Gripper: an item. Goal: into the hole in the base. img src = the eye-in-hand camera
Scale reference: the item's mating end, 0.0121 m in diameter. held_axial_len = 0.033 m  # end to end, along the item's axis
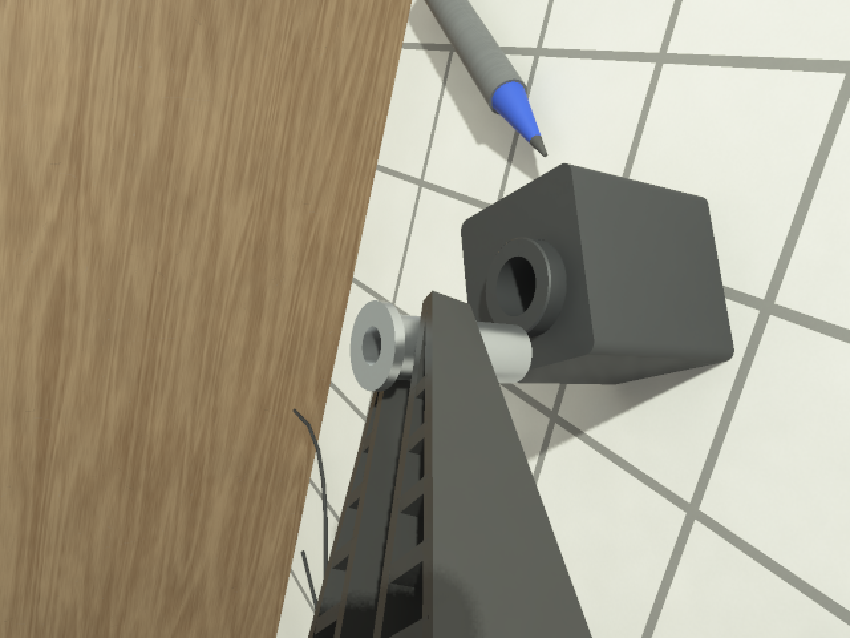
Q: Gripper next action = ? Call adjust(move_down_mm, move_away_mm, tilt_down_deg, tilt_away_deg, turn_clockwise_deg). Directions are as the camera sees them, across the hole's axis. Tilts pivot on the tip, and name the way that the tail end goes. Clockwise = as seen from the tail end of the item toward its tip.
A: adjust(-14.4, 8.5, 1, 1, 0)

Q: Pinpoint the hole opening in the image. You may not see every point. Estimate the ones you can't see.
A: (515,286)

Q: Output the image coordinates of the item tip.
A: (511,353)

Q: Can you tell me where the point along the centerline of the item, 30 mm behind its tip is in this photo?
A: (387,346)

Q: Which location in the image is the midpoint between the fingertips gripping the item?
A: (426,325)

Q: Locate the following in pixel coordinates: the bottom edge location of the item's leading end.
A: (509,383)

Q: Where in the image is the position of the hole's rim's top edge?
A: (517,256)

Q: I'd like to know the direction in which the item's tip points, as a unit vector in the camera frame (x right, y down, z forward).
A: [0.83, 0.07, 0.56]

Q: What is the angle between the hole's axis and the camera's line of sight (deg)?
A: 50°

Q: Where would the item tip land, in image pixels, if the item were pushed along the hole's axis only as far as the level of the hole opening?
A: (536,355)

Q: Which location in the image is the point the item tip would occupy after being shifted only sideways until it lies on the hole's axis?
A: (491,283)
